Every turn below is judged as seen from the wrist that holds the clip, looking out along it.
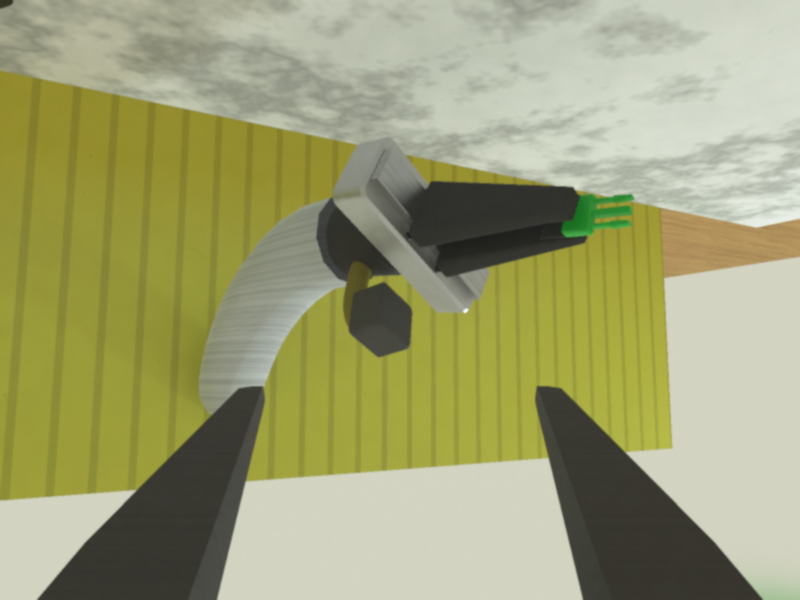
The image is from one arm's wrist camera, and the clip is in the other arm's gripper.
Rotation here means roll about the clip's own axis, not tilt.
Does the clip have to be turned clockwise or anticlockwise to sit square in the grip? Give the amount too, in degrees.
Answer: Anticlockwise, 16°
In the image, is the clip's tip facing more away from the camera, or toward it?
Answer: Toward
